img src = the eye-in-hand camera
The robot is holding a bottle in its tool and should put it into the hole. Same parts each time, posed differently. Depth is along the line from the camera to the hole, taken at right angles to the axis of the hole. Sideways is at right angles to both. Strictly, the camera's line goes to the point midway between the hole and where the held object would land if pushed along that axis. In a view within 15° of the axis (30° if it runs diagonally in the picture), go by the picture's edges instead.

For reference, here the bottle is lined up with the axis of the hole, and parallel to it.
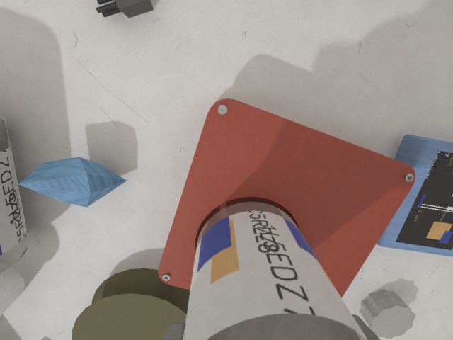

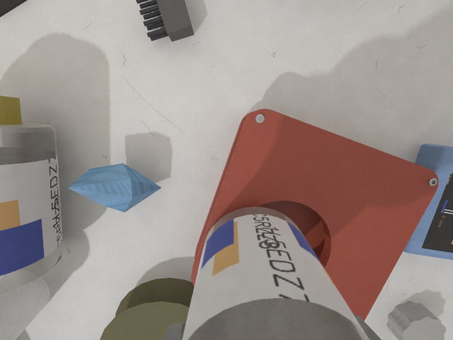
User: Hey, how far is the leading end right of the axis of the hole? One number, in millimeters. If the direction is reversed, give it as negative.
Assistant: -13.4

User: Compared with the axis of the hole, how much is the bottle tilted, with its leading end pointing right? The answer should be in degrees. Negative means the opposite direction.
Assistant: +3
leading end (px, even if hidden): (254, 252)

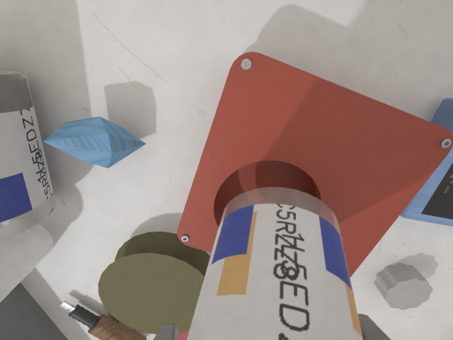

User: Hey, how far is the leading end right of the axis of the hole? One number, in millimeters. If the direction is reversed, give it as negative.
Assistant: +2.9

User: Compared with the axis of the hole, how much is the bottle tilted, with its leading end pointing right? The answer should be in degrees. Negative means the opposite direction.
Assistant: +15

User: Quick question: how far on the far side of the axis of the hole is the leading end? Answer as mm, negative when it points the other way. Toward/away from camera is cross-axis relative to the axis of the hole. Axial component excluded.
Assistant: +2.6
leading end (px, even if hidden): (277, 224)

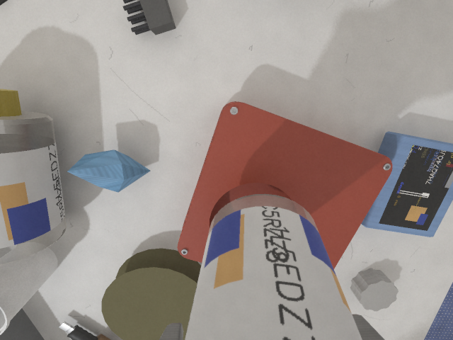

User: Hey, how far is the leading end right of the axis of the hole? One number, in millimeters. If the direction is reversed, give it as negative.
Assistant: +2.3

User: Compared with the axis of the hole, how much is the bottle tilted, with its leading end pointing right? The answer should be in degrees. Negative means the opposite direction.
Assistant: +9

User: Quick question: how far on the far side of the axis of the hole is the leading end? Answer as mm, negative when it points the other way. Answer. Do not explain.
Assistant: -7.9
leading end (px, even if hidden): (261, 235)

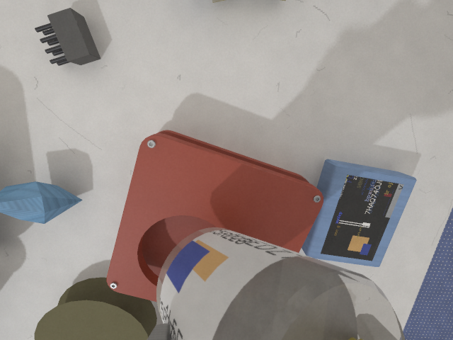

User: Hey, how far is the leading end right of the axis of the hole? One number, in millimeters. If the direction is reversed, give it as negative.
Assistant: +15.3

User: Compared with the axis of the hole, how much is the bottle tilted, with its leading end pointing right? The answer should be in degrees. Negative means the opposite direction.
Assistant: -21

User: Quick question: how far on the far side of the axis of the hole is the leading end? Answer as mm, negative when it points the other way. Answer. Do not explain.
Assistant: -4.6
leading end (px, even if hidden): (209, 280)

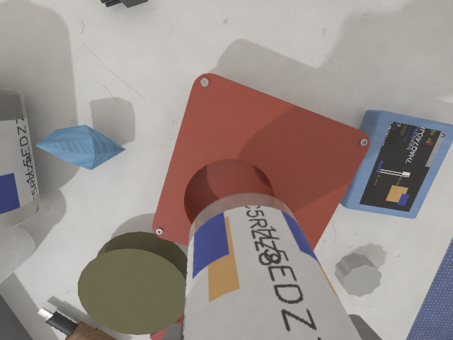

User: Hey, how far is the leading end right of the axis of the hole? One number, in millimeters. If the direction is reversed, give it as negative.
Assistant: +4.5

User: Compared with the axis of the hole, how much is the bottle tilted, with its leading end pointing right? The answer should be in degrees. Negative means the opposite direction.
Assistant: -2

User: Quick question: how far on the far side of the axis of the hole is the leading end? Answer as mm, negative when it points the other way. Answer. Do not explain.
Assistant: +4.9
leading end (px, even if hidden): (242, 233)

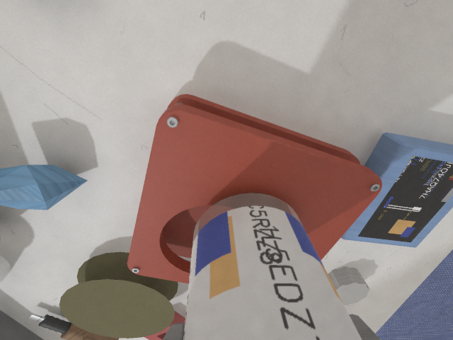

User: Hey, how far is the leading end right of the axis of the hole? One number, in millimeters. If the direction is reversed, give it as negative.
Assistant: +18.1

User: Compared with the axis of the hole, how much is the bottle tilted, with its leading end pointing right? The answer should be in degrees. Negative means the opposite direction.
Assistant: -1

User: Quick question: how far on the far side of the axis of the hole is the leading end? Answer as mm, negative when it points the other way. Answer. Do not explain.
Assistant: -9.7
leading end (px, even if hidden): (246, 234)

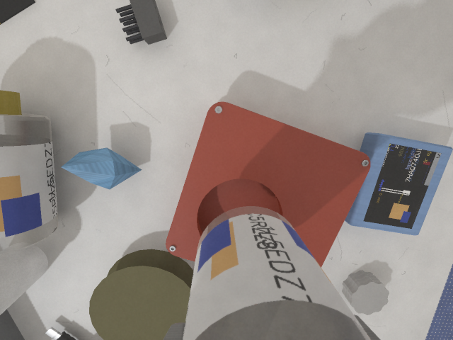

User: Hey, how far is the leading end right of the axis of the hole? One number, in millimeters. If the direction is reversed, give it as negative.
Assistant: +0.7

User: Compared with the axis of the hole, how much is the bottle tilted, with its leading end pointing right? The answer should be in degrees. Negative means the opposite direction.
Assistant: 0

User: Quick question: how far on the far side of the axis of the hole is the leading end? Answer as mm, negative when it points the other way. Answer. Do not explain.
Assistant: +4.5
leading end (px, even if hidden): (248, 252)
